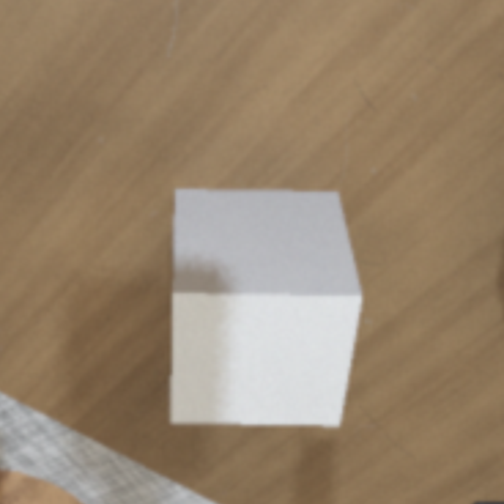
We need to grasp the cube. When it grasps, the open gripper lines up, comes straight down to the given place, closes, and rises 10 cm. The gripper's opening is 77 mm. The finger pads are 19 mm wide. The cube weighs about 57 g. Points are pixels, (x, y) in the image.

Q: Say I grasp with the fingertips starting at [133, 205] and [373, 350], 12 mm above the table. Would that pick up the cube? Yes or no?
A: Yes
